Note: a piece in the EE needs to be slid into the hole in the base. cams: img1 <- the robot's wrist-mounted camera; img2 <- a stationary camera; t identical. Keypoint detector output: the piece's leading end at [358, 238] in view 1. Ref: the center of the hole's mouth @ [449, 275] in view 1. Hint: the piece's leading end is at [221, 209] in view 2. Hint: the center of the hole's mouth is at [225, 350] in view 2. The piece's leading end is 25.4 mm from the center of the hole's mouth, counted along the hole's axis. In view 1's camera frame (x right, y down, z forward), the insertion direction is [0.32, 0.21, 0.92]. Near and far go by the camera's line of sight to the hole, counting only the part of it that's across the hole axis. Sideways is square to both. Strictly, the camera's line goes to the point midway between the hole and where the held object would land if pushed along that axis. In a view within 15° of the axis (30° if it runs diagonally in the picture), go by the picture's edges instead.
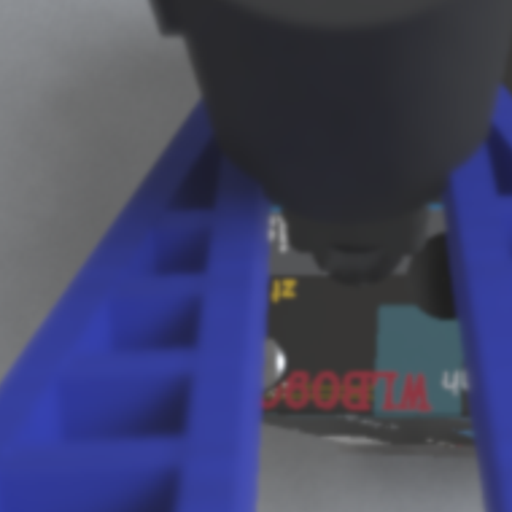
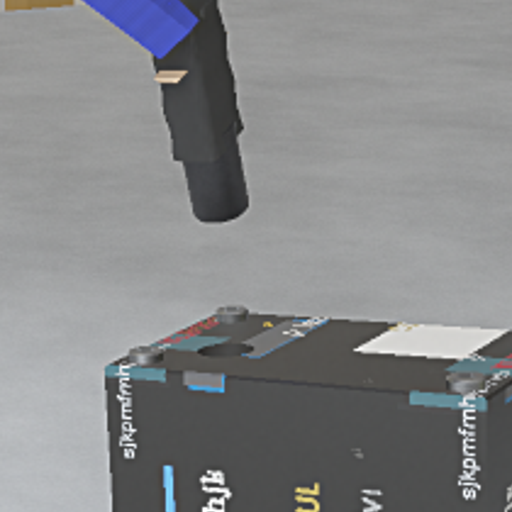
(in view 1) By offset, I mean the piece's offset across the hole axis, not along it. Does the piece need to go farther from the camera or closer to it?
Closer to the camera, by 1 mm.
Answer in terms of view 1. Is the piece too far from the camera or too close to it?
Too far from the camera, by 1 mm.
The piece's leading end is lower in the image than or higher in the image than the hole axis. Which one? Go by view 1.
lower
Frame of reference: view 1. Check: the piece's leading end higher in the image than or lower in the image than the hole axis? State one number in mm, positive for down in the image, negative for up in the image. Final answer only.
1
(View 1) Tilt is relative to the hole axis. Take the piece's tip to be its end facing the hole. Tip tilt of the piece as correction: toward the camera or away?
As correction, the tip should be tilted 17° toward the camera.
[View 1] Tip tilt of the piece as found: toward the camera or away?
As found, the tip is tilted 17° away from the camera.
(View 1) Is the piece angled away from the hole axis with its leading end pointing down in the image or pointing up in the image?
down
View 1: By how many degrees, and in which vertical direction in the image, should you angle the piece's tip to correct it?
11° up
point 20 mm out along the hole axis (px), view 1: [388, 243]
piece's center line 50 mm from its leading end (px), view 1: [352, 99]
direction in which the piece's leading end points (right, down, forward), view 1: [-0.03, 0.24, 0.97]
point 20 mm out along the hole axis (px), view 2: [221, 241]
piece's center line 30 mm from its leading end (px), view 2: [191, 57]
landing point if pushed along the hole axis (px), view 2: [227, 348]
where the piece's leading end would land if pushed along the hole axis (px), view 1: [438, 279]
